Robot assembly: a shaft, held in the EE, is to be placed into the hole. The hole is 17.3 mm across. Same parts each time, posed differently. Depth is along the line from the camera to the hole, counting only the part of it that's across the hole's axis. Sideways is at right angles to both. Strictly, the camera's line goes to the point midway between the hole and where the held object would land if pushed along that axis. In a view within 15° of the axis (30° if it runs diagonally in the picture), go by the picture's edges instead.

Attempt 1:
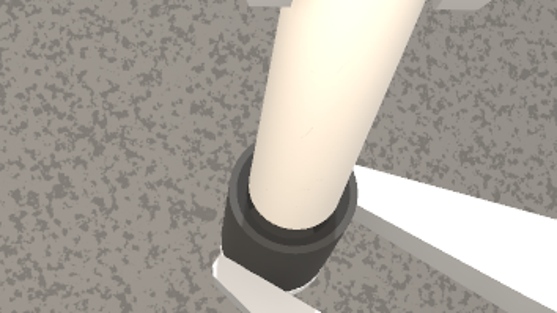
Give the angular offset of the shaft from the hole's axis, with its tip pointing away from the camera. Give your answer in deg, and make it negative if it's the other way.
-4
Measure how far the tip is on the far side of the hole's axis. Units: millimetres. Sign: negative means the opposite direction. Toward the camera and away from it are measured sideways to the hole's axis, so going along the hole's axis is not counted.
0.0
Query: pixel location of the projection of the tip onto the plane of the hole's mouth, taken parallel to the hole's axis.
(293, 191)

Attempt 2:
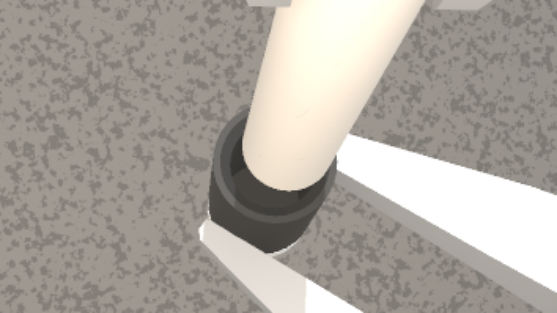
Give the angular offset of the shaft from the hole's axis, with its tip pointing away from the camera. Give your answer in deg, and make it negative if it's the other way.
-2
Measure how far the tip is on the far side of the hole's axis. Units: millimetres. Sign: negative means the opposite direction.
1.2
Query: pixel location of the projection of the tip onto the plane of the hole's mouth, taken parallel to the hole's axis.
(283, 158)
